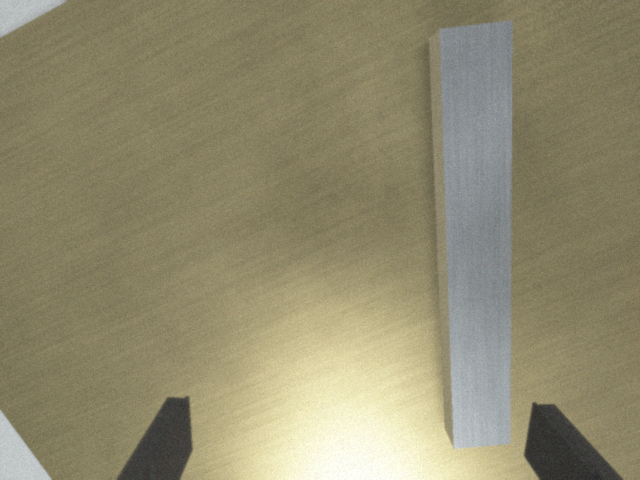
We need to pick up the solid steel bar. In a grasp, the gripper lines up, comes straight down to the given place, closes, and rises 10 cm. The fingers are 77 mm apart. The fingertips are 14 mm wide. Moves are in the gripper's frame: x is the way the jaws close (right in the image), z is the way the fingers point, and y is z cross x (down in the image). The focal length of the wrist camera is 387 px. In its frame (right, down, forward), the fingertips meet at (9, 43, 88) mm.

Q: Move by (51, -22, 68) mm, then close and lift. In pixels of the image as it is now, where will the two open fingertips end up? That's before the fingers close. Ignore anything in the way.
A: (378, 256) and (576, 260)

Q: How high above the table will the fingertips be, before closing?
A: 9 mm

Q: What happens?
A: It's held firmly, and lifts cleanly.

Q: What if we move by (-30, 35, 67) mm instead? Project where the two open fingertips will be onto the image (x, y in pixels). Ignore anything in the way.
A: (177, 383) and (361, 386)

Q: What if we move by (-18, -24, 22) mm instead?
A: (146, 288) and (430, 293)

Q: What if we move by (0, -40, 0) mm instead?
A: (181, 253) and (556, 259)

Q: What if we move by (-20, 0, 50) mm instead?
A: (179, 325) and (396, 329)
